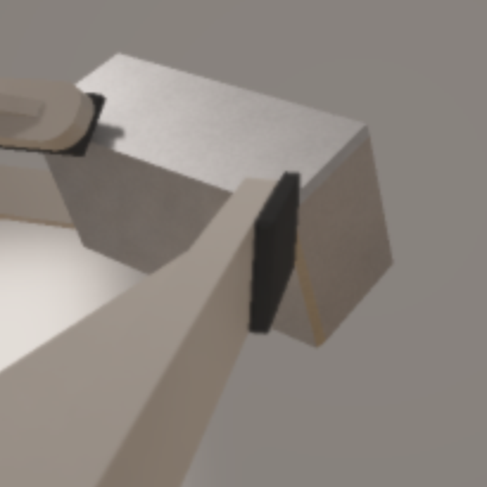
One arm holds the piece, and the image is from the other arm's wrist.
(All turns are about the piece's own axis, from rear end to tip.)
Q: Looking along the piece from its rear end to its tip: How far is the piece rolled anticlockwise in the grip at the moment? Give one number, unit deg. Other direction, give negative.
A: 28
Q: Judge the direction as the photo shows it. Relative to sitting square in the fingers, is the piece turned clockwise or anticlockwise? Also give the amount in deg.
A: clockwise, 28°
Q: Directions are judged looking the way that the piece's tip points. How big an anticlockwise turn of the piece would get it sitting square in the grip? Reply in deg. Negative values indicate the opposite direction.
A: -28
